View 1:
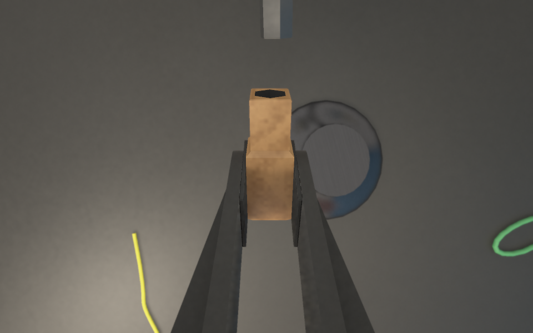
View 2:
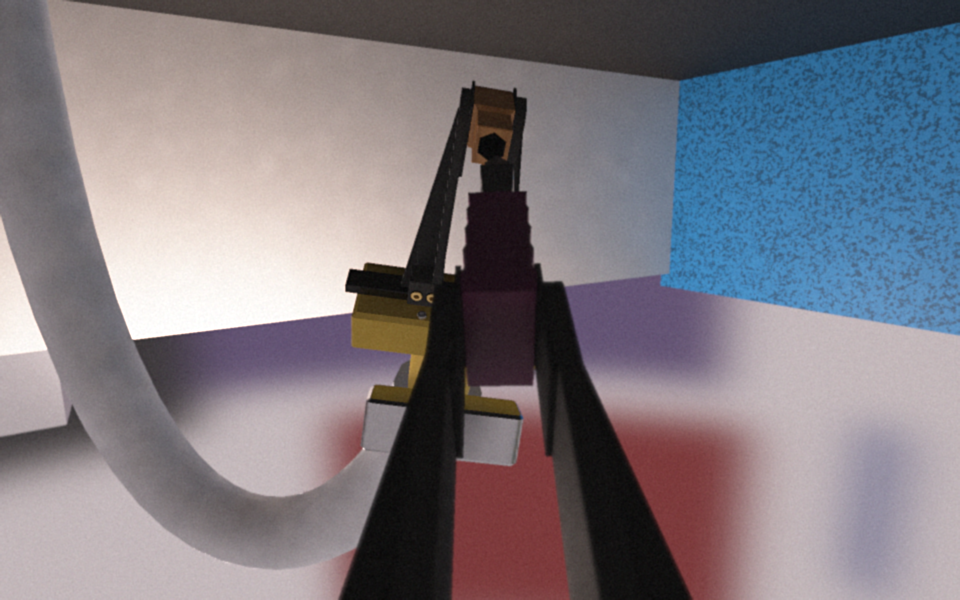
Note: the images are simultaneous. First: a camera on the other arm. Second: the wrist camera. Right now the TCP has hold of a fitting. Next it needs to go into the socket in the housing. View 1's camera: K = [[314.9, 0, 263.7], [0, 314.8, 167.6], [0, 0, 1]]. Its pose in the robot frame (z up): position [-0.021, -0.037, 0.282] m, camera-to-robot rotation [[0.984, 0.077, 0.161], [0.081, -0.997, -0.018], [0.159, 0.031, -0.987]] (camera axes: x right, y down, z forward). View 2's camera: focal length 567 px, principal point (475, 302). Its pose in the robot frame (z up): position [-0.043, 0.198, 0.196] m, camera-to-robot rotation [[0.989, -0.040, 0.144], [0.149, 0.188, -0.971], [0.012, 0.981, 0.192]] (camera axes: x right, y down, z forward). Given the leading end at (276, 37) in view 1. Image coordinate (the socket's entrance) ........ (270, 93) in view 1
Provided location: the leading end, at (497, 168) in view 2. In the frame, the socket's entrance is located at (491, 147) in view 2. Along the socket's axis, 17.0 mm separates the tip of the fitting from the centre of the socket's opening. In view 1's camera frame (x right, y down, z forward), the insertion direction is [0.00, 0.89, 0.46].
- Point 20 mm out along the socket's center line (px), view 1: (270, 26)
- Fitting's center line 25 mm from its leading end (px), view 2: (497, 198)
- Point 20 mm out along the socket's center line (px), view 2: (492, 169)
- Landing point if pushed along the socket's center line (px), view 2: (495, 150)
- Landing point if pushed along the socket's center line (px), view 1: (275, 94)

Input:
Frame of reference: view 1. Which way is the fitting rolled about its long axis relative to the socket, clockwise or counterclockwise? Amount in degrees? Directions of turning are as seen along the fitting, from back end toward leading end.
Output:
Counterclockwise, 11°

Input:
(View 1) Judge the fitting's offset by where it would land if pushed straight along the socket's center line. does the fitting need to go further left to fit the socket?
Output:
yes

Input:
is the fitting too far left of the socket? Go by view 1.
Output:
no

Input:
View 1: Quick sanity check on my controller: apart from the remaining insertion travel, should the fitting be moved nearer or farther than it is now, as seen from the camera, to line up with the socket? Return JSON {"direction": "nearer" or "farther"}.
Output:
{"direction": "farther"}

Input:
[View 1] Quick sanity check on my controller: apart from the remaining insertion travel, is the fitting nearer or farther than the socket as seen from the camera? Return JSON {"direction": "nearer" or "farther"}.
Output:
{"direction": "nearer"}
